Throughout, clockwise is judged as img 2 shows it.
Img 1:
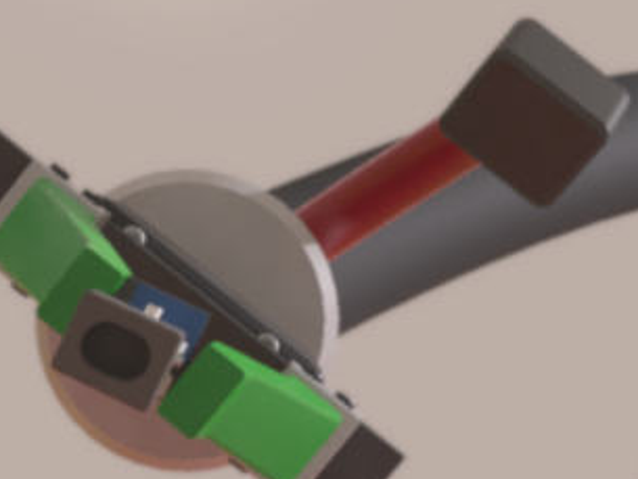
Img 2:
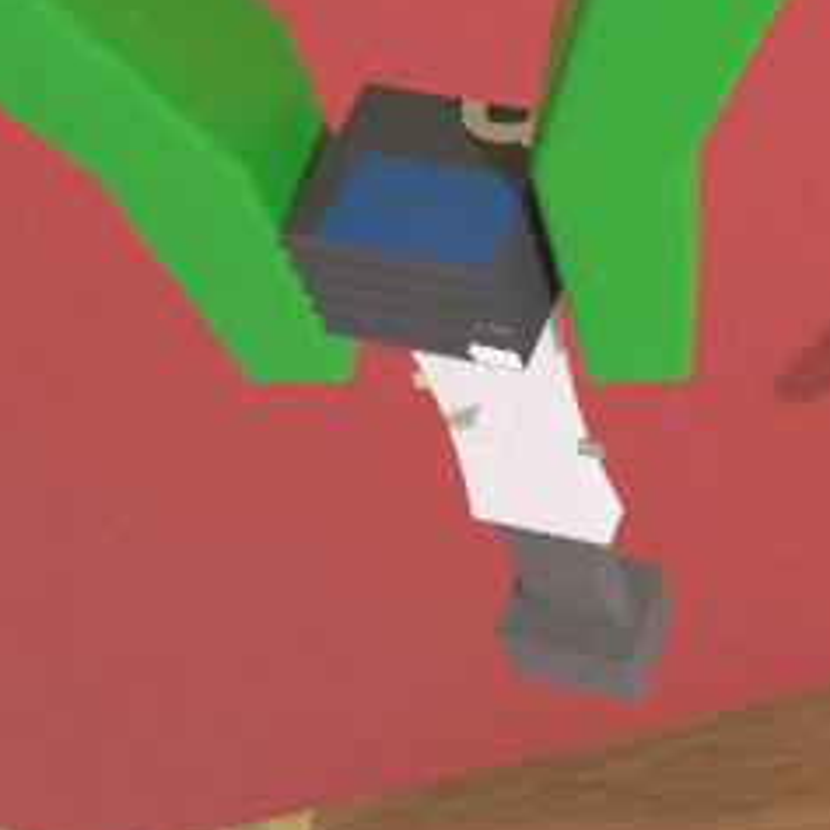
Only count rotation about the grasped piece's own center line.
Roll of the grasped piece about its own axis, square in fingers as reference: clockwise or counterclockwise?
Clockwise
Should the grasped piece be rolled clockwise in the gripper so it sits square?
No
